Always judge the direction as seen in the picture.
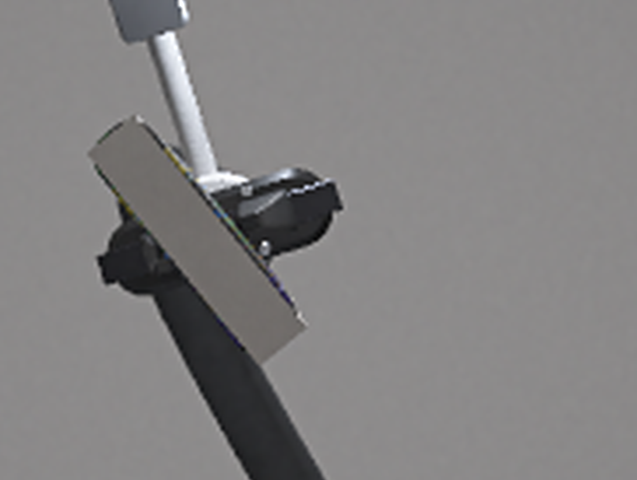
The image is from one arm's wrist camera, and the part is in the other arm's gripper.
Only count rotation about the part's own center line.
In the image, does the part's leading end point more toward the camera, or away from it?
toward

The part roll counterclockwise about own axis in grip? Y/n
yes

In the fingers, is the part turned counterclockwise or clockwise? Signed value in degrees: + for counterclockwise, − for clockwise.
+21.3
